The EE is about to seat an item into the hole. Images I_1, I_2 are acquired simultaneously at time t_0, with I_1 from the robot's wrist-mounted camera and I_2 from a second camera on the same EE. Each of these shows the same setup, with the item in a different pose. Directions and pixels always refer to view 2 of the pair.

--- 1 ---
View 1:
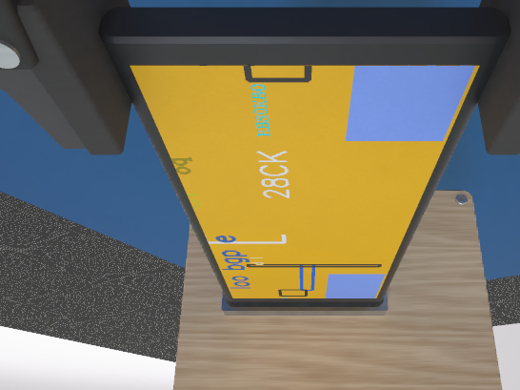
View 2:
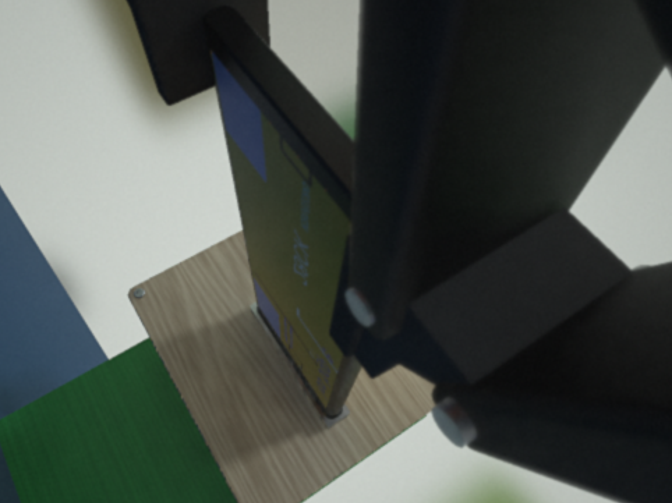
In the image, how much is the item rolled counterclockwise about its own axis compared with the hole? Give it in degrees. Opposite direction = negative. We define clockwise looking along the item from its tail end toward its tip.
0
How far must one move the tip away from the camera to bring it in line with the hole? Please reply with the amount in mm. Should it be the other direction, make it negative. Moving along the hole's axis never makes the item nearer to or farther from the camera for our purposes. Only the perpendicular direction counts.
0.0
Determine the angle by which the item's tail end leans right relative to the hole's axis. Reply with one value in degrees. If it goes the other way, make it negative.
0
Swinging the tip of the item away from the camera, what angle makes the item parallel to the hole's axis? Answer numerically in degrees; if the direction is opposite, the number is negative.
0

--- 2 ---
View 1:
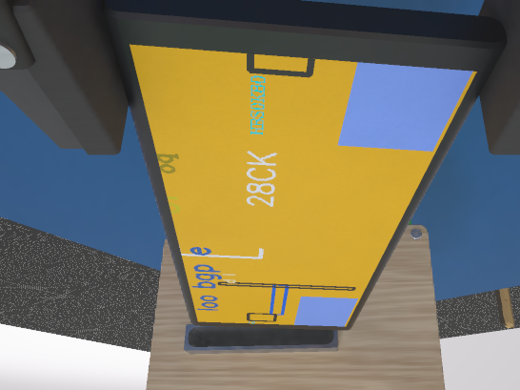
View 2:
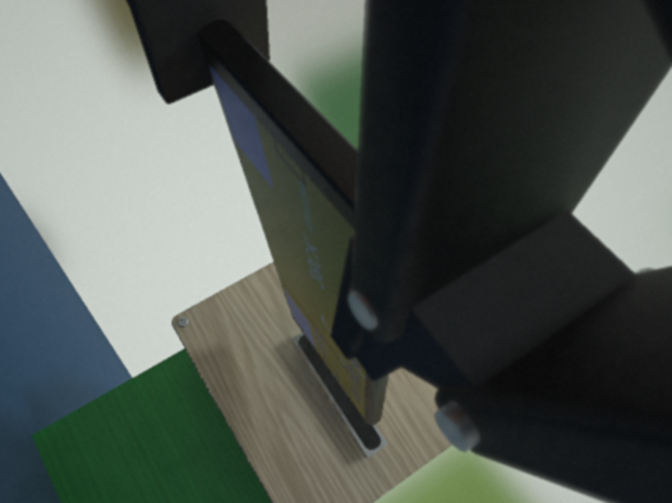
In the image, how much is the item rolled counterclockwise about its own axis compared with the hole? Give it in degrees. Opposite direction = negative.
0
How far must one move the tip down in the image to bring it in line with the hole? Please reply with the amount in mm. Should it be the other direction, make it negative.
+7.4
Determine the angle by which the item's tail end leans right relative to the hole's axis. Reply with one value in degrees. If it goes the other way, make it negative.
-10
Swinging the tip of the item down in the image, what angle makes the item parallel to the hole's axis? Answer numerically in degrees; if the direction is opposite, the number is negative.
-7

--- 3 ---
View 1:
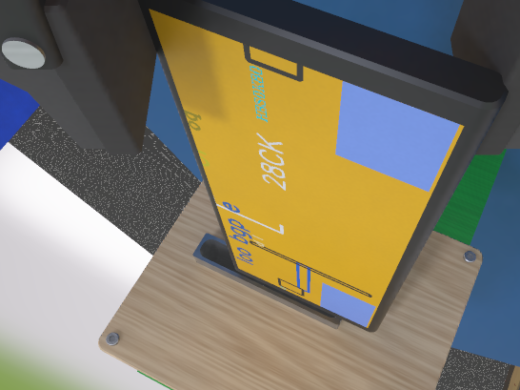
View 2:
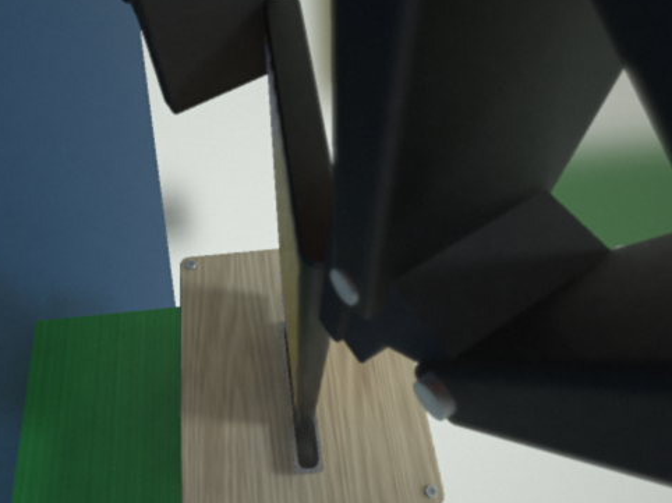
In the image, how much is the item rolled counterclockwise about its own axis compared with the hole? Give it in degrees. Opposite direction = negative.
+1
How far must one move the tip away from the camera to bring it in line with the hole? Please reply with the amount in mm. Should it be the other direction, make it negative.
-15.6
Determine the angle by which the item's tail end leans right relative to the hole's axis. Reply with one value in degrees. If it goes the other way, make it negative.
0
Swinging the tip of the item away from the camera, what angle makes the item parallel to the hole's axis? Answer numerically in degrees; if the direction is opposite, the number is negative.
0

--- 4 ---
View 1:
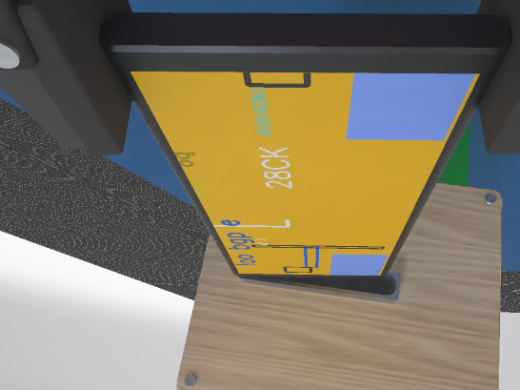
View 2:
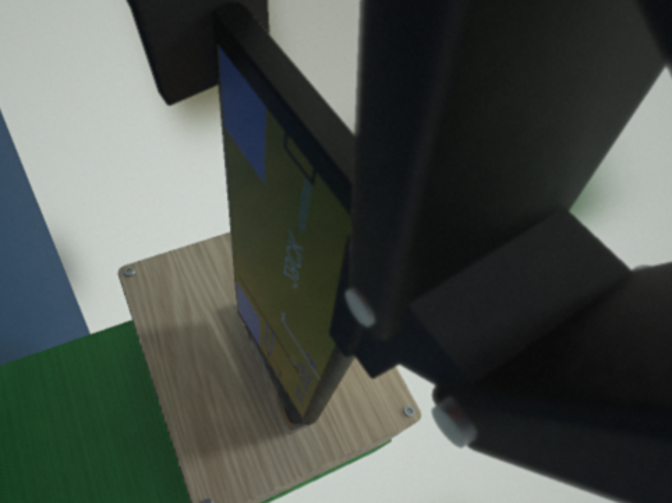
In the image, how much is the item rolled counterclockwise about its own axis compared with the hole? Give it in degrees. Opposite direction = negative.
+7
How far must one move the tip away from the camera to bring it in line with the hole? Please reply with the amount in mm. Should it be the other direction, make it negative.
+3.6
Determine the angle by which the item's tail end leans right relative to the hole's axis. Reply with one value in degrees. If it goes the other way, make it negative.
0
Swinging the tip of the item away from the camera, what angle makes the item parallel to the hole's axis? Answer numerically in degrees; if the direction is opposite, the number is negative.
0

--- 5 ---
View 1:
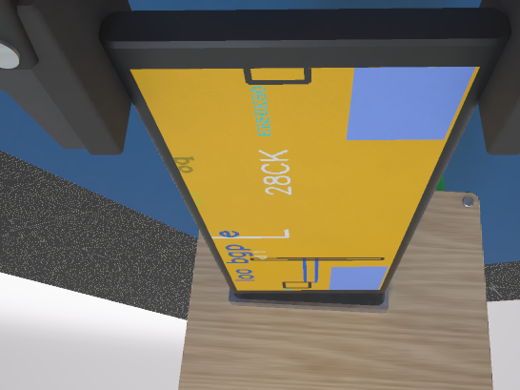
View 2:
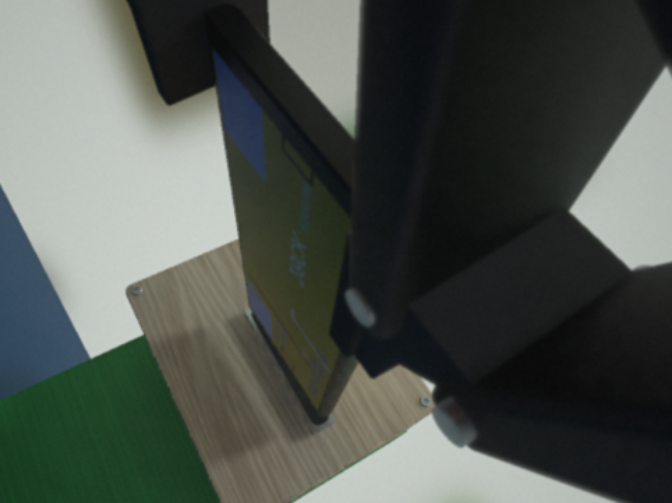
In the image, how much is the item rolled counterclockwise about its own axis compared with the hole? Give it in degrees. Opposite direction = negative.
+3
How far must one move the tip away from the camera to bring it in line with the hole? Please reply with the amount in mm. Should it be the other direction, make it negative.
+0.2
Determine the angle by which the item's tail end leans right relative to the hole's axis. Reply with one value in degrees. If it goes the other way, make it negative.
-1
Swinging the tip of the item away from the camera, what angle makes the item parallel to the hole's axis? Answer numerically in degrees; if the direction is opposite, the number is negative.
-2

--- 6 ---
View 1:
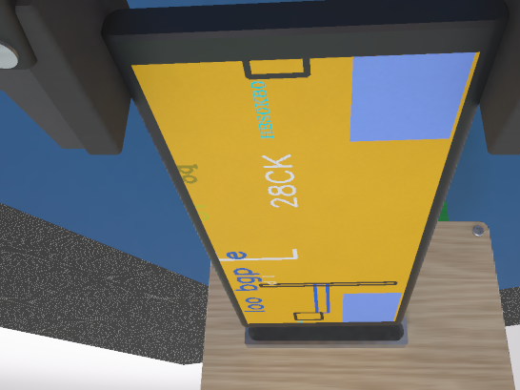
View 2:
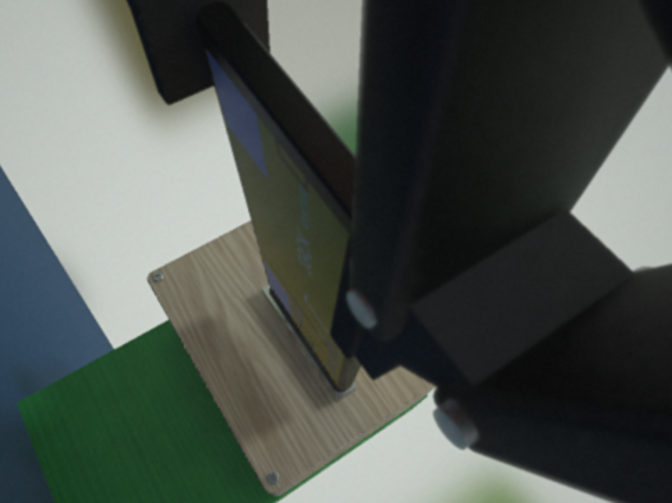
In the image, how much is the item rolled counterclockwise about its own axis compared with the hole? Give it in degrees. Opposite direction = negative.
0
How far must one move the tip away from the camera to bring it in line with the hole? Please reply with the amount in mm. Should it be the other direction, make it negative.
+2.7
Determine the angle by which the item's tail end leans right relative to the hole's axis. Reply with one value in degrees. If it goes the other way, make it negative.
-2
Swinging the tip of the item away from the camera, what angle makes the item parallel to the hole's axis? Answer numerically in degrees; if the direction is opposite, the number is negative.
-5
